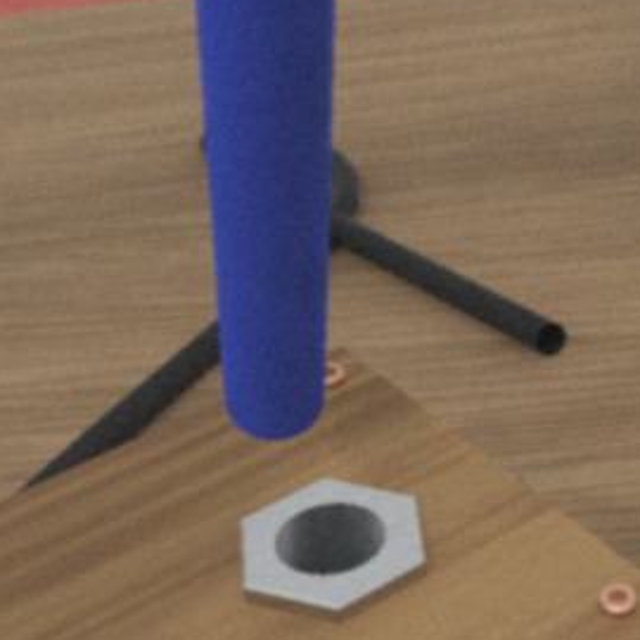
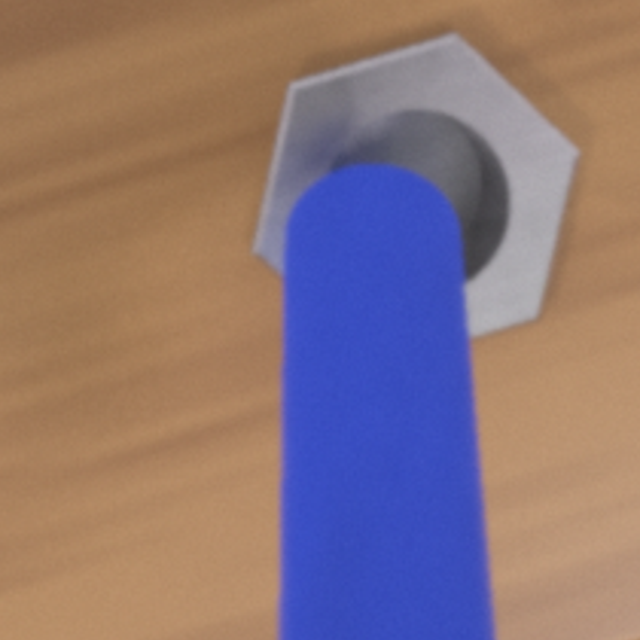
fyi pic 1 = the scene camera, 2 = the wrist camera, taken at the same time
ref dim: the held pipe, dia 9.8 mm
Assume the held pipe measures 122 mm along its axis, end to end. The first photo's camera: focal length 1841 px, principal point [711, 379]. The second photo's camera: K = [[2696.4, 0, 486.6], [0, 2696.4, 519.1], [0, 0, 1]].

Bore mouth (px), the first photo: [330, 538]
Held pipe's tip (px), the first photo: [274, 397]
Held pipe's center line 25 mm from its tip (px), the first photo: [271, 264]
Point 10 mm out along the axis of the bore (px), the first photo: [320, 465]
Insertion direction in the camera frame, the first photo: [-0.01, 0.81, 0.59]
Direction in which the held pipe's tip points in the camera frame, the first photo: [-0.19, 0.48, 0.86]
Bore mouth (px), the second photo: [417, 204]
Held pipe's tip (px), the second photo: [372, 241]
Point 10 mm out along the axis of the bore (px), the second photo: [426, 213]
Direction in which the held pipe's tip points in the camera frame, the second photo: [-0.05, -0.60, 0.80]
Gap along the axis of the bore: 20.6 mm
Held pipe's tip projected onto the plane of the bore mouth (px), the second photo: [359, 218]
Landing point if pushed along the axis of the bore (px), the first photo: [299, 552]

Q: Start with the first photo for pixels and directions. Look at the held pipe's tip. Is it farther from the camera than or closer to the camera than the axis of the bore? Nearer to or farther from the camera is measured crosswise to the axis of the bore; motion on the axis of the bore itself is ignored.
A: Closer

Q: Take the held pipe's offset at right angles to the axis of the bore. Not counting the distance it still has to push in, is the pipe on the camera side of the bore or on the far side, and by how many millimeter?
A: On the camera side, 1.5 mm.

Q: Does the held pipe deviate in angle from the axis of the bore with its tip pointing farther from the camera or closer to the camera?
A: Farther

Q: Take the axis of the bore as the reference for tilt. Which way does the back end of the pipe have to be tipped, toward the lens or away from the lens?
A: Away from the lens

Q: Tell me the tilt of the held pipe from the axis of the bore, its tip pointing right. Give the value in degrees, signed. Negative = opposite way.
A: -3.8

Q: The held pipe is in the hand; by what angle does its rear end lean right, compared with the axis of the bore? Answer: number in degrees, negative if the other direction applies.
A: 3.8

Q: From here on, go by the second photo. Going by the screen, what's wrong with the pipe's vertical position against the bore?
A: It's low

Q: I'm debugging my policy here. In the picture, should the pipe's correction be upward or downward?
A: Upward

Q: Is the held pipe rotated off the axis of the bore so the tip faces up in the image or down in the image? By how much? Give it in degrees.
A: 27.0 degrees up
